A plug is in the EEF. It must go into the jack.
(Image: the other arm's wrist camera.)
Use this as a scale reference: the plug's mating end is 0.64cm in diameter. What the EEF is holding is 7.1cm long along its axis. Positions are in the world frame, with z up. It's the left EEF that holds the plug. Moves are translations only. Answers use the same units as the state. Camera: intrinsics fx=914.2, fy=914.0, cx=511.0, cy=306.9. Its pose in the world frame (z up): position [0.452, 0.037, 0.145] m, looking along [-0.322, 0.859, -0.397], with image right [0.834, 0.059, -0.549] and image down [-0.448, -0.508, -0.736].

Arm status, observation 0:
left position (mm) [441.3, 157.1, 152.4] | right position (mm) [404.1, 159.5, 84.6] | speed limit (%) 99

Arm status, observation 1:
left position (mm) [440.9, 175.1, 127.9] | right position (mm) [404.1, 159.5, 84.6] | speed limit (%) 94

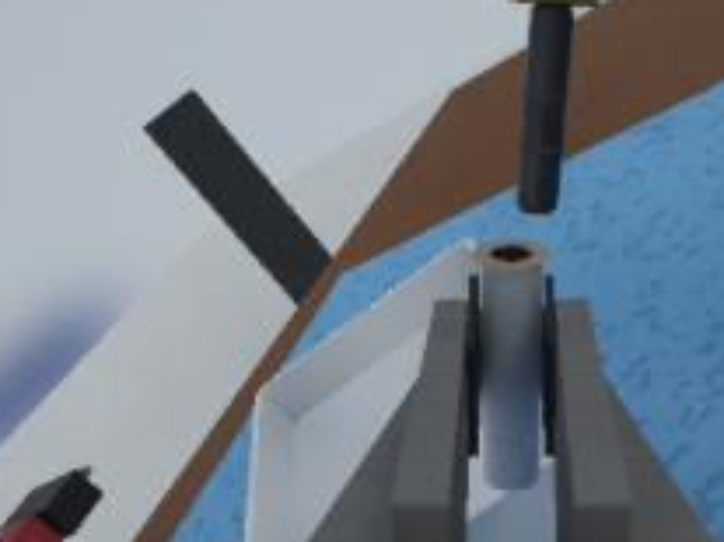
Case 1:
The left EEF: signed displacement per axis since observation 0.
[-0.4, 18.0, -24.5]

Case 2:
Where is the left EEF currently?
[440.9, 175.1, 127.9]
